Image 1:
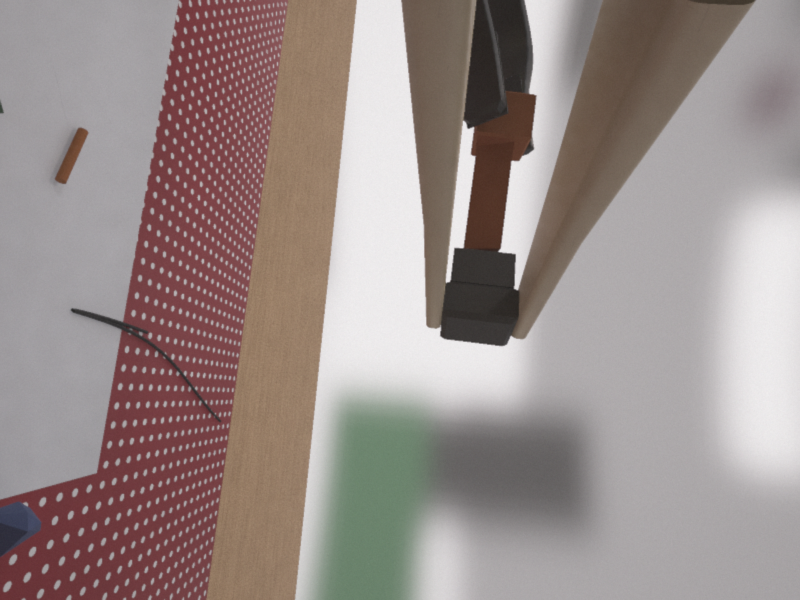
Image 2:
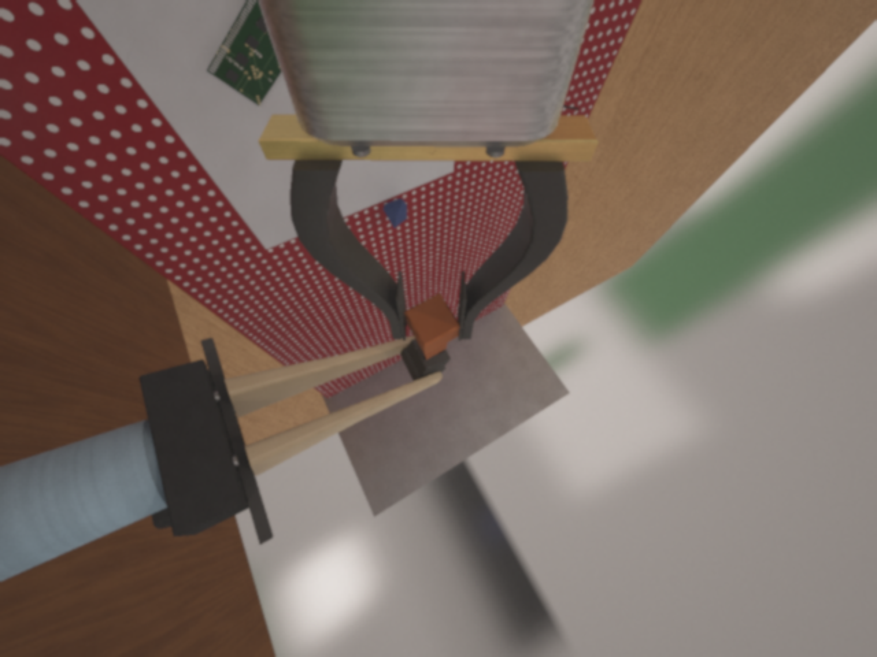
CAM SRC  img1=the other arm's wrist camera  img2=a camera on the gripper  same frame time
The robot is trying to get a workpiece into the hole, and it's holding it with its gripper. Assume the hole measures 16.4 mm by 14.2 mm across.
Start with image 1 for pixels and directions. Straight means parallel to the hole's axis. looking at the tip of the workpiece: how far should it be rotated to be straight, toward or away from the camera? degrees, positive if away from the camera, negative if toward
-20.6°
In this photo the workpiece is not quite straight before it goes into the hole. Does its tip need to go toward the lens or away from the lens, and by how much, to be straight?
Toward the lens, 20.6°
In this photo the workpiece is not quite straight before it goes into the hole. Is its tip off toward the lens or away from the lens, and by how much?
Away from the lens, 20.6°
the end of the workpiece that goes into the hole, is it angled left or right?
left
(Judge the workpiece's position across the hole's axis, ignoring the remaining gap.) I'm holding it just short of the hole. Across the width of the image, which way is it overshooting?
To the right.
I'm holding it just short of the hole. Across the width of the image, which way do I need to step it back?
To the left.
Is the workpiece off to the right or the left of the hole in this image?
The right
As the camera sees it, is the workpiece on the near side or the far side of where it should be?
the near side
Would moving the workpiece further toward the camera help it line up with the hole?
No
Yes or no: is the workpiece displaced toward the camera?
Yes
